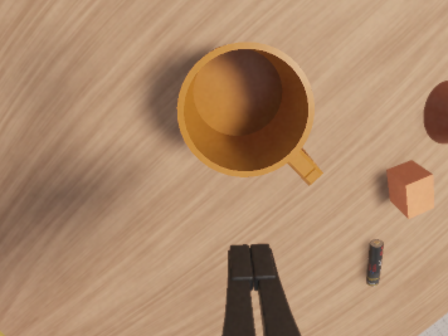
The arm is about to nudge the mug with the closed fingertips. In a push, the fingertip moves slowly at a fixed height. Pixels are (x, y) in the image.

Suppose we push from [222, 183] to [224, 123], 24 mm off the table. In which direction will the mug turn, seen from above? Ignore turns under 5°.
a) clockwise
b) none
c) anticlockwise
a
